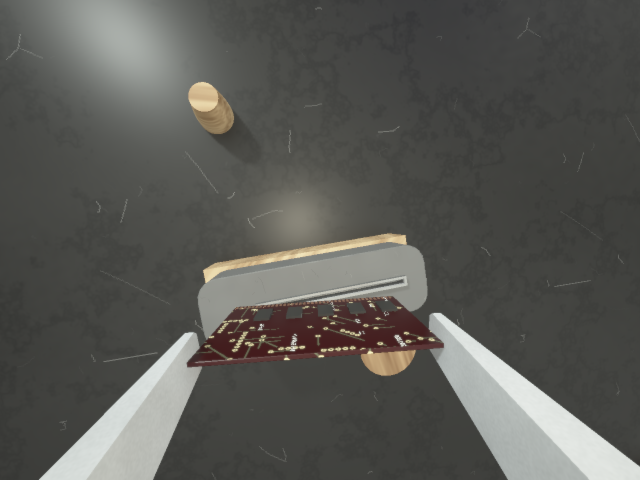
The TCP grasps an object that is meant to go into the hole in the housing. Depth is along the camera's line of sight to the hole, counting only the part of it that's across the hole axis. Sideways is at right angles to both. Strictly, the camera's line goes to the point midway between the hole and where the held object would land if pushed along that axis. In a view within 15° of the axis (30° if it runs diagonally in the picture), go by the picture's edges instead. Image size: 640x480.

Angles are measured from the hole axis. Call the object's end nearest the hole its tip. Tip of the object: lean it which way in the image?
Left
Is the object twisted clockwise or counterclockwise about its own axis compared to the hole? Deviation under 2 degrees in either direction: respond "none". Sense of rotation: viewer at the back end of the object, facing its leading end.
clockwise
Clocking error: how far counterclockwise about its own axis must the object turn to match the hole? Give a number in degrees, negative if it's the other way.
5
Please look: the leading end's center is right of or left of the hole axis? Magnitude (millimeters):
10.7 mm left
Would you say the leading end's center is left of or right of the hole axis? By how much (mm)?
10.7 mm left
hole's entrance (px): (333, 294)
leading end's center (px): (314, 302)
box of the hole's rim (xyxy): [261, 279, 401, 310]
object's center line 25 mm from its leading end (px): (315, 320)
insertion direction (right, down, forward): [-0.13, -0.07, 0.99]
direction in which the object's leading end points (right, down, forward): [-0.03, -0.07, 1.00]
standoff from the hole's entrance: 6.7 mm
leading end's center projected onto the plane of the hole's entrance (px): (313, 299)
